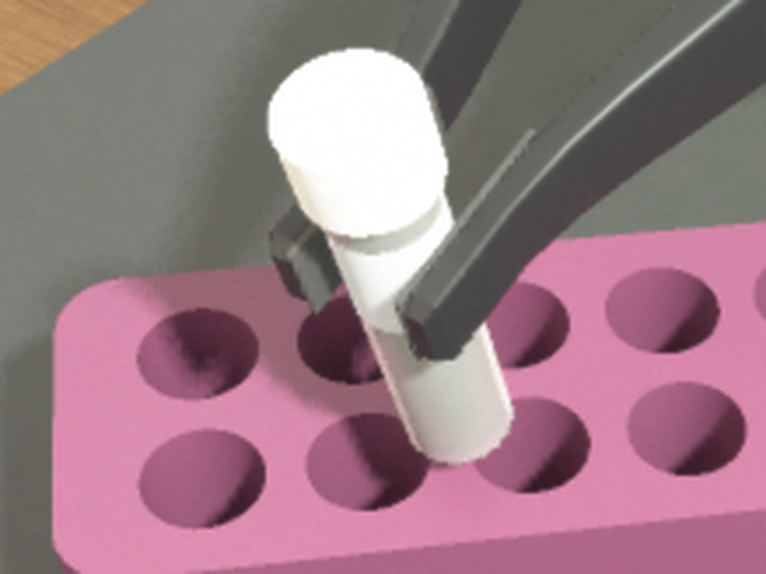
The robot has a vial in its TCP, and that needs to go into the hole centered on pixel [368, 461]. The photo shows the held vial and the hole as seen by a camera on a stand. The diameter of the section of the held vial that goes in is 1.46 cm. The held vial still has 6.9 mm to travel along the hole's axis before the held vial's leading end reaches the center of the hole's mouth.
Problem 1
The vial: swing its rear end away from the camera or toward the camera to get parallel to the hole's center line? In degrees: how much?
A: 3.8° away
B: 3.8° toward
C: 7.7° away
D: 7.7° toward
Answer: A
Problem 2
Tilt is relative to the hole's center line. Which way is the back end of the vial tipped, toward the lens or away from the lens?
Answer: Toward the lens
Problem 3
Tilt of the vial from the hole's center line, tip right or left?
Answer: right
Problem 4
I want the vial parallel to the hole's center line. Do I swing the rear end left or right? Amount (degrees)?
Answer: right, 8.8°
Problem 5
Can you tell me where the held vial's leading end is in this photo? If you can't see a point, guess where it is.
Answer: (461, 422)
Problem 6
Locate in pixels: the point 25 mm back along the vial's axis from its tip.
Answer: (421, 315)
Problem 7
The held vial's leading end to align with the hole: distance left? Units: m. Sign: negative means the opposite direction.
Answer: +0.0132
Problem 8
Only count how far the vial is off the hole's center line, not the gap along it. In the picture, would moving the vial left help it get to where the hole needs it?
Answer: Yes
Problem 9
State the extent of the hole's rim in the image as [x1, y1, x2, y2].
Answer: [305, 412, 430, 511]
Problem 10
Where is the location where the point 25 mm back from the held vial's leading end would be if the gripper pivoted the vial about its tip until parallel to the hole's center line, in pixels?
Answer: (450, 300)
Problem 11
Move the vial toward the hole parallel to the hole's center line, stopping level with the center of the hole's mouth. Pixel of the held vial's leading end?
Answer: (463, 452)
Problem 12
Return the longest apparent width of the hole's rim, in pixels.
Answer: 125 px
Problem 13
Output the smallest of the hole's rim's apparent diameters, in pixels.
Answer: 97 px
